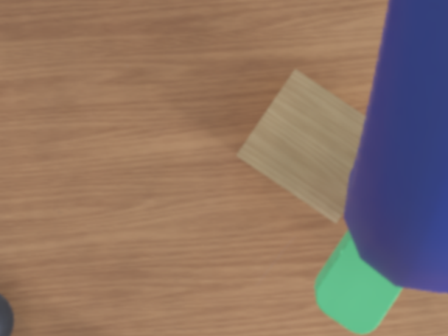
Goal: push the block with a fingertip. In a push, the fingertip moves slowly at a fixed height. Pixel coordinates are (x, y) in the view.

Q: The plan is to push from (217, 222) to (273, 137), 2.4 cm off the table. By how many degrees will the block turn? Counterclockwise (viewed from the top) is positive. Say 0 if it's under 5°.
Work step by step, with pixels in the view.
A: In the view, it goes mostly up.
The center of mass is at (315, 147).
The push's line passes left of the center of mass.
Pushing up, left of the center of mass, turns it clockwise.
Answer: -29
